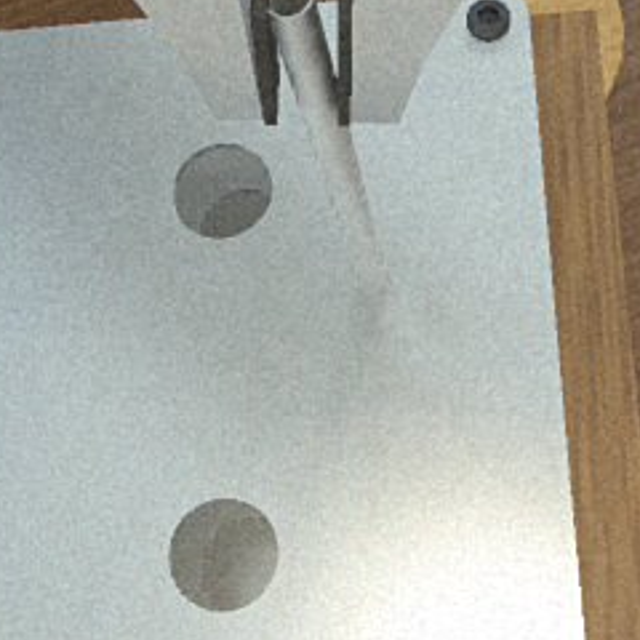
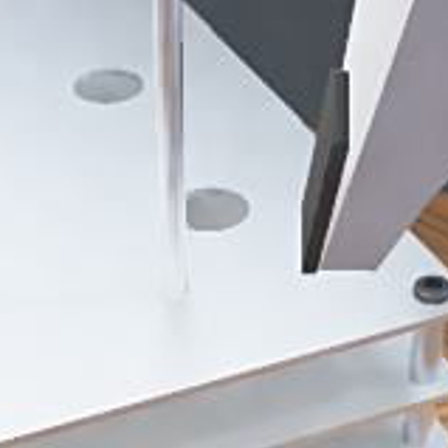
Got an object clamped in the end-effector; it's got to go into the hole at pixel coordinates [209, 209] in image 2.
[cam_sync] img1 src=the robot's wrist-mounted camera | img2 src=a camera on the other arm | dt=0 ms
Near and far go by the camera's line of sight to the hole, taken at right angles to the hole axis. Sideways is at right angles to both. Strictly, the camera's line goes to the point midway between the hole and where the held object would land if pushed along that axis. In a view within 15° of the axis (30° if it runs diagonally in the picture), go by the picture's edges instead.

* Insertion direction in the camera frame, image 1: [0.12, 0.31, 0.94]
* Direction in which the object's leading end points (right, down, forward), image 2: [0.04, 0.75, 0.66]
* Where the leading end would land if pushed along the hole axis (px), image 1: [374, 283]

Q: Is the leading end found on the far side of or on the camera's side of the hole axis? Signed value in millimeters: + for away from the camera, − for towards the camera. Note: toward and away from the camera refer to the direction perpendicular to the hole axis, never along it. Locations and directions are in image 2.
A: -24

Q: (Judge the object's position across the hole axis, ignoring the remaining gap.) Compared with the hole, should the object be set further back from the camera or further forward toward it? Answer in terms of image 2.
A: Further back
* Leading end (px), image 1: [374, 283]
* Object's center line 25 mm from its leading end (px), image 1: [354, 214]
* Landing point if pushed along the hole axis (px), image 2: [175, 293]
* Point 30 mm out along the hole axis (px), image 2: [207, 46]
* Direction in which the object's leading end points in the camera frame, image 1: [0.12, 0.31, 0.94]
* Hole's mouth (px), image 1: [222, 190]
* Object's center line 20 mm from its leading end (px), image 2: [172, 183]
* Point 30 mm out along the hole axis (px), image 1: [167, 90]
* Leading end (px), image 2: [175, 292]

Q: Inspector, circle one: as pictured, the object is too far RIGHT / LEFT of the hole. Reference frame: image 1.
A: Right
